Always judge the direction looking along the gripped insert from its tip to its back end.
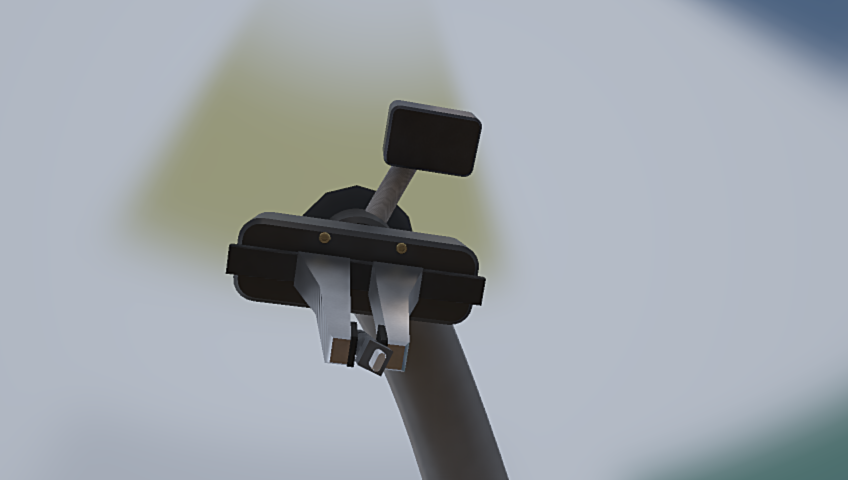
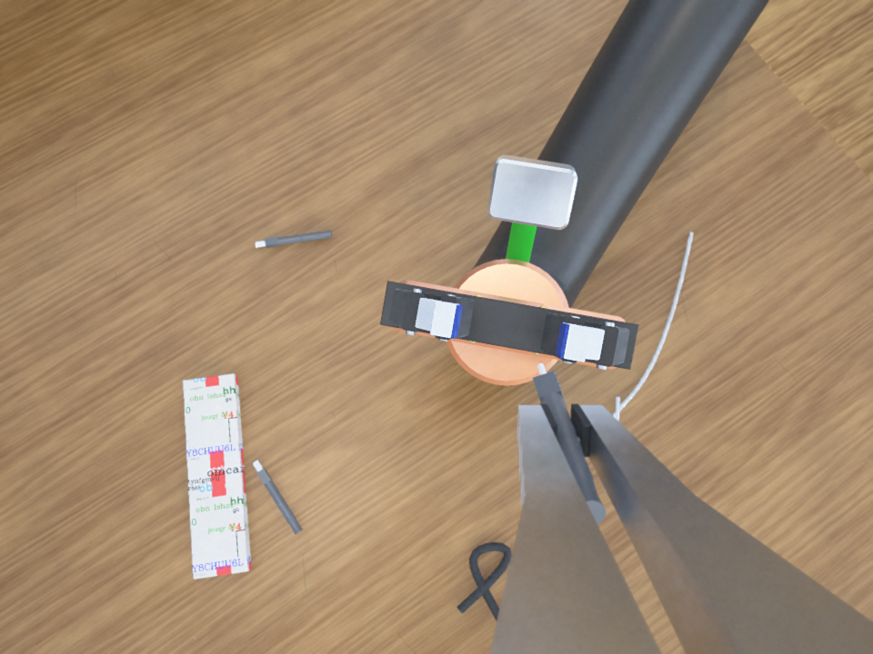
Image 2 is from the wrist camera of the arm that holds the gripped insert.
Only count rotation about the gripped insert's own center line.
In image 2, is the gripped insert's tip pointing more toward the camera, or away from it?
Away
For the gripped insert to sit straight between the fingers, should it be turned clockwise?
No
